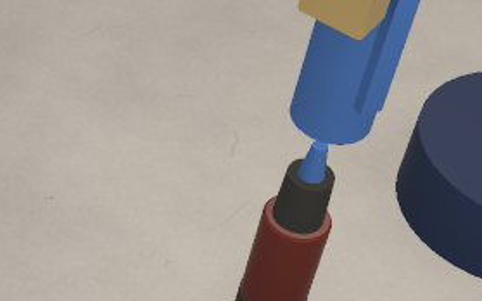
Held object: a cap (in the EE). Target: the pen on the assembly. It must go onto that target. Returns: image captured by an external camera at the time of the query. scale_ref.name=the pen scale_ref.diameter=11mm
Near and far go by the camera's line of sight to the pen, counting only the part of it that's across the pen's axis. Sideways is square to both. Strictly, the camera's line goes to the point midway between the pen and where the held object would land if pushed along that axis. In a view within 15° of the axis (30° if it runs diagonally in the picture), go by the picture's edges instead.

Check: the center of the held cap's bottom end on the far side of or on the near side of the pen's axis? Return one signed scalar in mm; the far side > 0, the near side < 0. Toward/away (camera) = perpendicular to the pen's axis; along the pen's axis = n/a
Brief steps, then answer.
Leading end at (330, 118), pen at (320, 145)
Gap along the axis ≈ 9.8 mm
Pushed straight on, it lands at (318, 154)
Its miss has a component of 8.8 px to the near side
Scale that way ≈ 3.23 px/mm
Offset = 8.8 / 3.23 = 2.7 mm
=> -2.7
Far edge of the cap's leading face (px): (338, 93)
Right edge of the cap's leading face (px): (370, 129)
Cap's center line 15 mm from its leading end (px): (349, 59)
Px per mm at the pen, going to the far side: 3.2
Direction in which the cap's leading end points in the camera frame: [-0.07, 0.69, 0.72]
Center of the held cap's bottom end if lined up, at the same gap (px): (332, 109)
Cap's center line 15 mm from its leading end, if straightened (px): (349, 59)
